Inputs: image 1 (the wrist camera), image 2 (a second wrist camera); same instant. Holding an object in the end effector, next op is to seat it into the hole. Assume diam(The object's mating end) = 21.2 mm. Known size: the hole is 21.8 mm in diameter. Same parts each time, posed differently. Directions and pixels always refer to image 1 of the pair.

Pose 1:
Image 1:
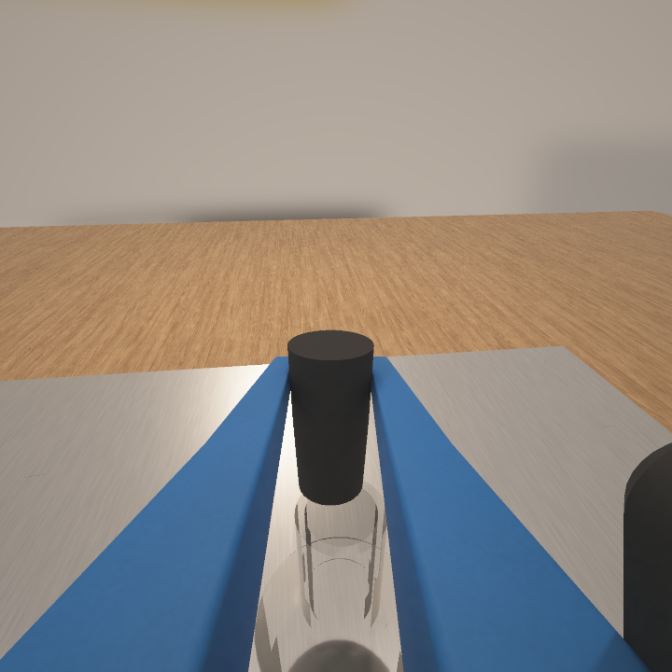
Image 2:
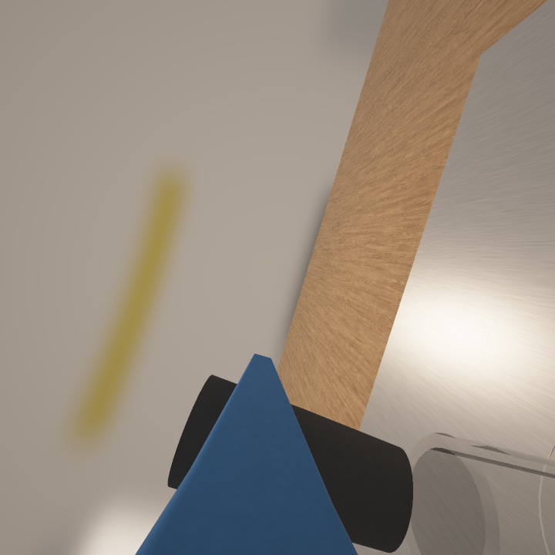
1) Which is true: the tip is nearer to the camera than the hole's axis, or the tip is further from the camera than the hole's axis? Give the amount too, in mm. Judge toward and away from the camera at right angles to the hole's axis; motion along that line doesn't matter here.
4.3 mm further
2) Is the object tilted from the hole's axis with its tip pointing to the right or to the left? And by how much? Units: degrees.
0°
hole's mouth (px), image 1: (341,511)
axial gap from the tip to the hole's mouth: 7.6 mm

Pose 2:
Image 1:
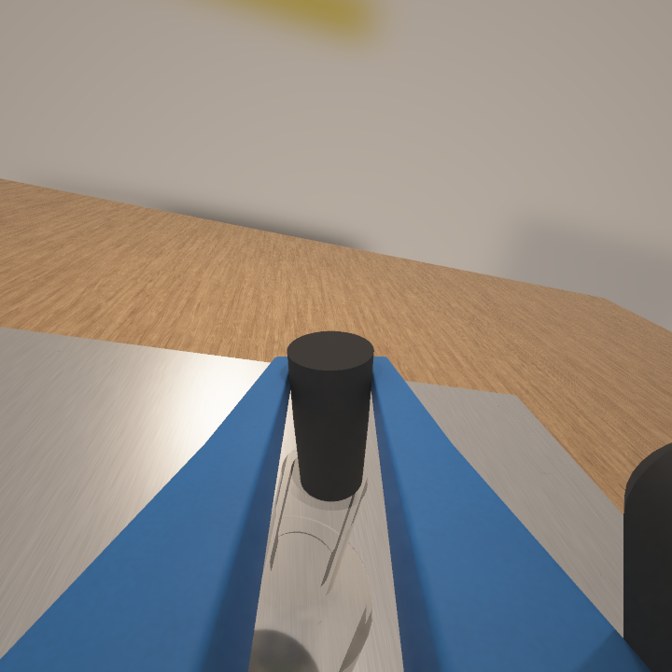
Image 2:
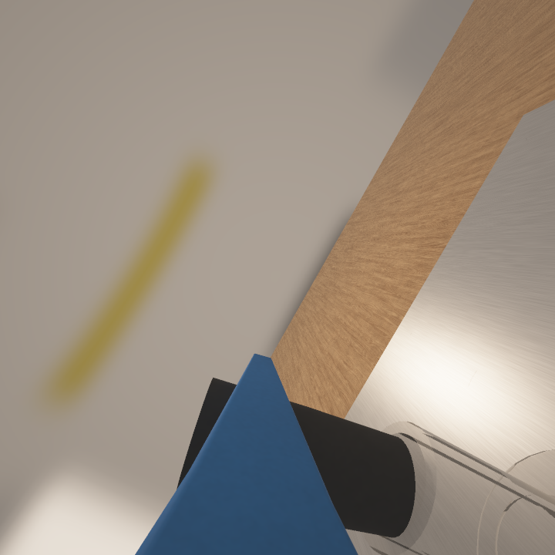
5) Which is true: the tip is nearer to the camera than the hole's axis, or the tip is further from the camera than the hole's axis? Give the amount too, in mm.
2.9 mm nearer
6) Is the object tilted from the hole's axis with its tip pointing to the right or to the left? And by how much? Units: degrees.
12° right
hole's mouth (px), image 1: (325,474)
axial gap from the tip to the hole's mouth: 2.5 mm
